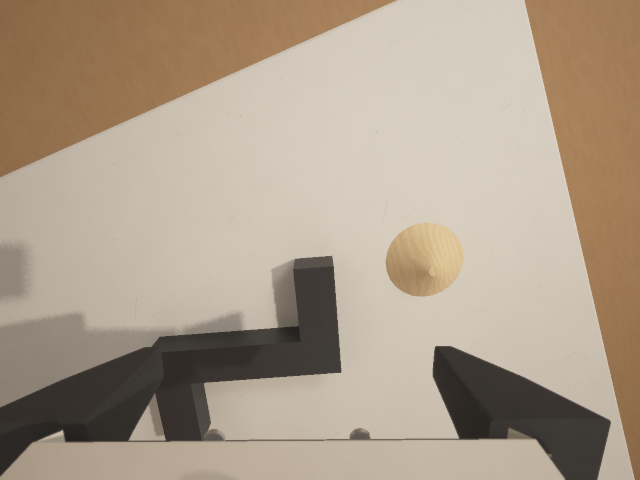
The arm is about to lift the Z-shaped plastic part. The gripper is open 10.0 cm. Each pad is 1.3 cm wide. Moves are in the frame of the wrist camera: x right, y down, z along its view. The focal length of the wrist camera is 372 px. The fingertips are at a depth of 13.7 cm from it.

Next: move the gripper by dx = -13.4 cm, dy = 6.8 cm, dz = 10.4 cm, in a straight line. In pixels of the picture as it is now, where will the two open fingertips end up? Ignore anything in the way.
(24, 414) and (179, 413)

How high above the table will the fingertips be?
4.8 cm

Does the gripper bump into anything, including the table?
No.

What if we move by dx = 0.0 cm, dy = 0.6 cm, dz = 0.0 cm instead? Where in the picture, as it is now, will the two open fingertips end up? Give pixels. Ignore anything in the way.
(162, 378) and (433, 376)

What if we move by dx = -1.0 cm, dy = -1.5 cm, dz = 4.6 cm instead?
(182, 301) and (385, 300)

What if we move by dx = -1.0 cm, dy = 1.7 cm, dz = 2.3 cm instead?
(161, 382) and (393, 381)

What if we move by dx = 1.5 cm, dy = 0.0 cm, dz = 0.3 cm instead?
(205, 359) and (470, 358)
